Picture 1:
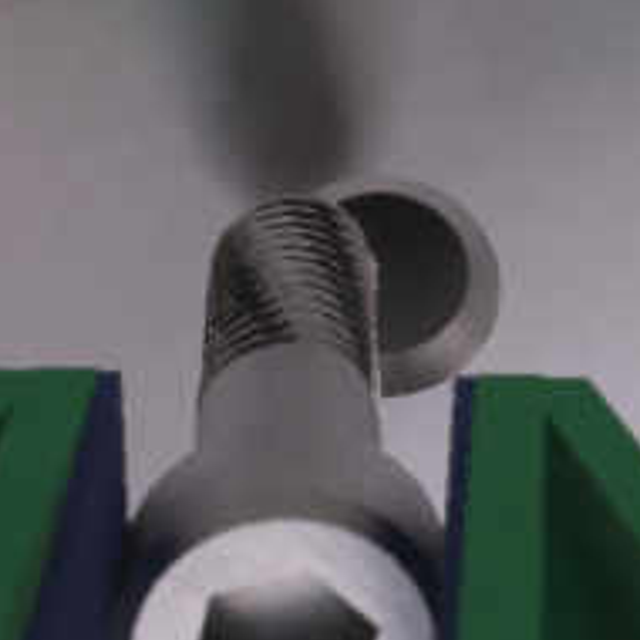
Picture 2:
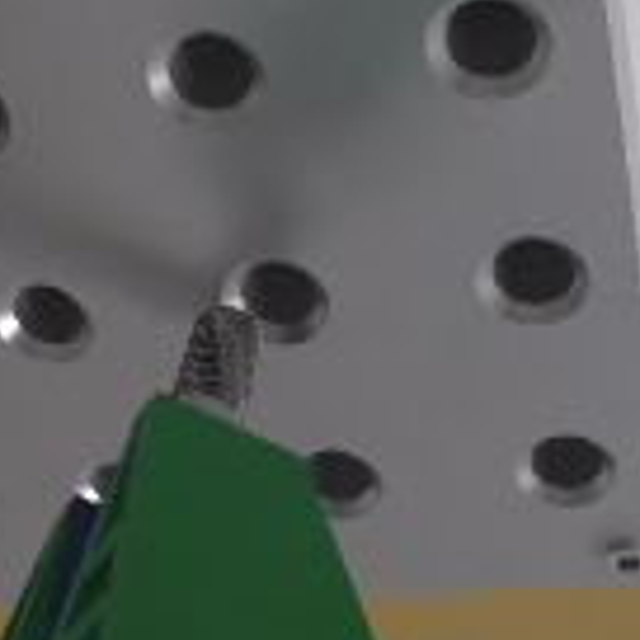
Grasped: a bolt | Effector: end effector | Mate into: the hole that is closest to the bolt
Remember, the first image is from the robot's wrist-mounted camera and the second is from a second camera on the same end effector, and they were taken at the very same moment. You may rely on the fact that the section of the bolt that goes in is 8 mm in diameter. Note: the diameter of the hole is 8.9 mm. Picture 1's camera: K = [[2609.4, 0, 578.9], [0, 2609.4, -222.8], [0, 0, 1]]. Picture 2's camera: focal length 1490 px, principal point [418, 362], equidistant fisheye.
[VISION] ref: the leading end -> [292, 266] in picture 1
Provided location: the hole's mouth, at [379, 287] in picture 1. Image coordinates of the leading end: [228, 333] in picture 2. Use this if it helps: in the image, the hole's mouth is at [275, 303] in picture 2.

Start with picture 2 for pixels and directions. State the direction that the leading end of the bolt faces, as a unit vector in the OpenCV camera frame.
[0.07, -0.59, 0.80]

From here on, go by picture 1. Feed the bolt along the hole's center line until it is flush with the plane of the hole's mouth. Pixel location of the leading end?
[299, 233]

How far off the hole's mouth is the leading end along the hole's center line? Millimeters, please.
3.8 mm

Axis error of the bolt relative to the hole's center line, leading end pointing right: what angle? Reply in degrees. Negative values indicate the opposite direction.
-5

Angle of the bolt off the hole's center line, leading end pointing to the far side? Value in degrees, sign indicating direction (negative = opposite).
1

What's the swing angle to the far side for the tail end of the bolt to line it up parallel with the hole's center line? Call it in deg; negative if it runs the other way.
1

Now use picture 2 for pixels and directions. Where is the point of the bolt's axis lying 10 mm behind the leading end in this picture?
[212, 389]

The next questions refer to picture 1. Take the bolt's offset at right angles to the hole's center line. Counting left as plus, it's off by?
4.4 mm

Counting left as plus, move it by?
-4.4 mm

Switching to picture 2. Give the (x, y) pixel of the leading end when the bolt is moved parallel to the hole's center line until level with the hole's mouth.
[236, 311]

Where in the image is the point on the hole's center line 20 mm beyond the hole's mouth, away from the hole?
[238, 428]

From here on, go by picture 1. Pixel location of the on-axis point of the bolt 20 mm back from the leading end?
[287, 476]

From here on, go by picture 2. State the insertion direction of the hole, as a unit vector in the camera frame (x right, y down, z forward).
[0.11, -0.65, 0.75]

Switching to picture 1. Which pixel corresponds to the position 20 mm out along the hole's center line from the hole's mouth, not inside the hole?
[347, 496]

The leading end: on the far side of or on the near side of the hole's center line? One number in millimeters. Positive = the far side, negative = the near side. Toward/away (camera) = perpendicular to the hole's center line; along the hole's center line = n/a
-2.1

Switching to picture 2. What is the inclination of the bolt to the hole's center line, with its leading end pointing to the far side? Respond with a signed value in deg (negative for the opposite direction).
5

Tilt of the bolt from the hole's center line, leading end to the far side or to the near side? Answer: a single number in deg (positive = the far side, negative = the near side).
5
